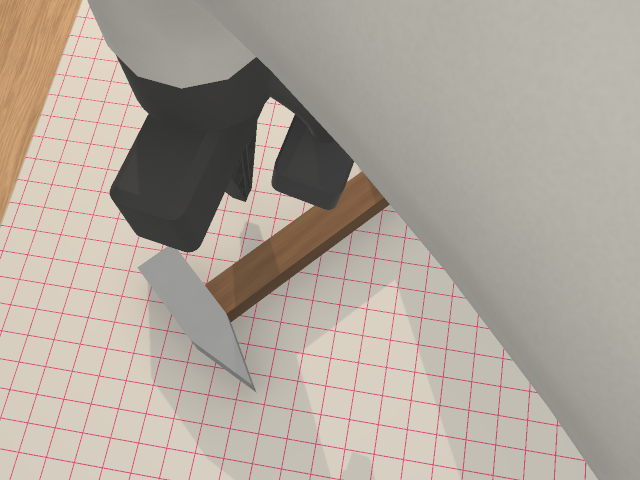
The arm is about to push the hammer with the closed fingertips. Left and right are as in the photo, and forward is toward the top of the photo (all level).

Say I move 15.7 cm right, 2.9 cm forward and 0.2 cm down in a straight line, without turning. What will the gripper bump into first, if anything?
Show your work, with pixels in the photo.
Path of the gripper's tip: [242, 193] to [483, 150]
Height above the table: 1.0 cm to 0.8 cm
After 6.7 cm, a finger hits the hammer at [348, 180].
Answer: The hammer
